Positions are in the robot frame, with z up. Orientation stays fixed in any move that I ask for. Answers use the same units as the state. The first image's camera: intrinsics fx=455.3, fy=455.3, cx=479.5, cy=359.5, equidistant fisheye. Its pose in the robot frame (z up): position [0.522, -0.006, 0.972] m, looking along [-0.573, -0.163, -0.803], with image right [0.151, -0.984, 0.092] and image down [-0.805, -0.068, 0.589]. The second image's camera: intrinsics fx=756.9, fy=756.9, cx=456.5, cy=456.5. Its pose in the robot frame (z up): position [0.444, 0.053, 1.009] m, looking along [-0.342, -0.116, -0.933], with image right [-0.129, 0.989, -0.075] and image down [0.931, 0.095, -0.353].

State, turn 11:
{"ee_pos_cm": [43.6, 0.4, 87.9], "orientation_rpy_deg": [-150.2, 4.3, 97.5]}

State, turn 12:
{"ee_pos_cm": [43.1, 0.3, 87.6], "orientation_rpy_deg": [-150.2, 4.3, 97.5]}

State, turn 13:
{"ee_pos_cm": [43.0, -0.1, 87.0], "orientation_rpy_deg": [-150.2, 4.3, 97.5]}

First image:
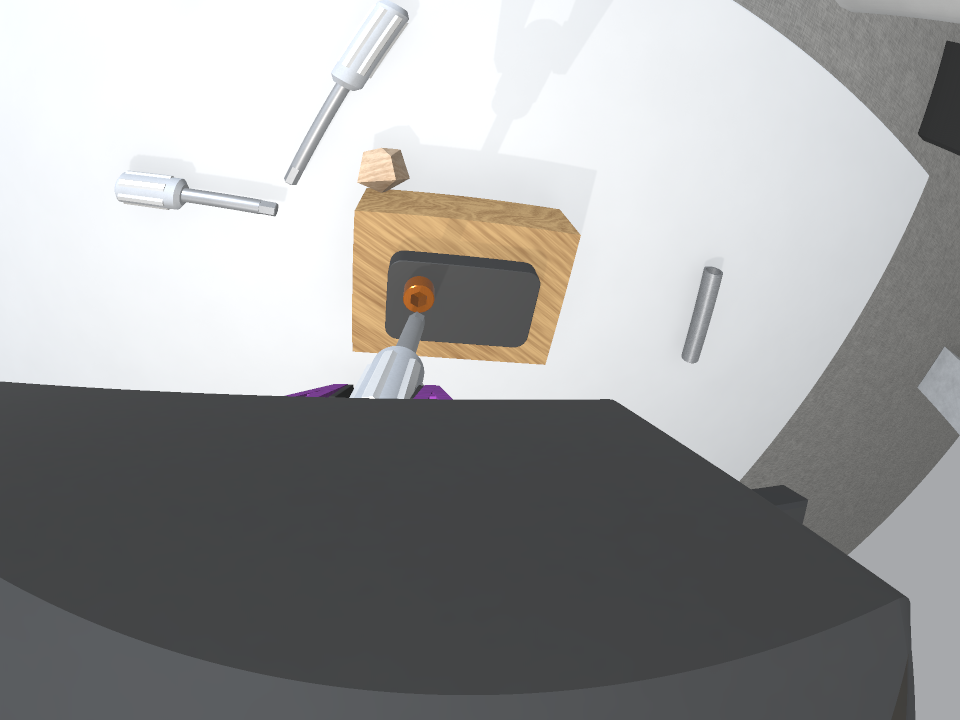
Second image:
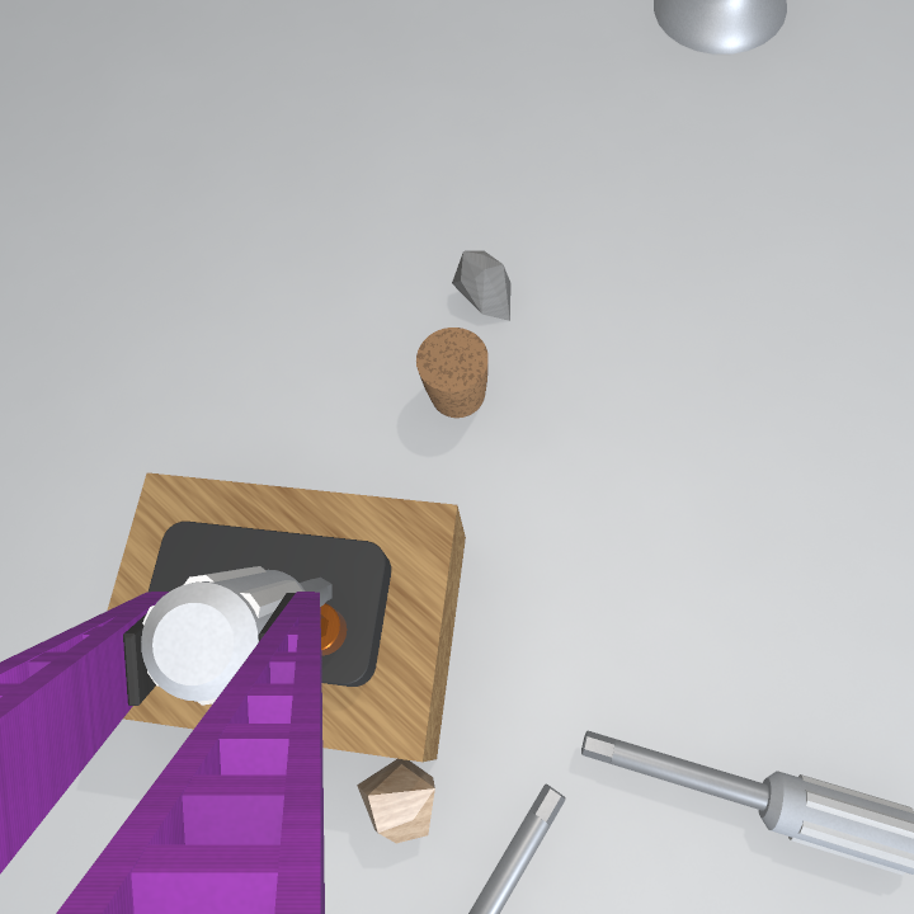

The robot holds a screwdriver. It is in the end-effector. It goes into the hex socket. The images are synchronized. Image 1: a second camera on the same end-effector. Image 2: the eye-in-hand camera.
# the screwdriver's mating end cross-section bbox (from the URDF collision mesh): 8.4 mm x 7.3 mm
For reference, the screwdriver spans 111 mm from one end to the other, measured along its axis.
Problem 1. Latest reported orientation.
[-150.2, 4.3, 97.5]
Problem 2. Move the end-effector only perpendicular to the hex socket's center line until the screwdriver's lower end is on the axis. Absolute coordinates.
[44.0, -0.1, 87.0]
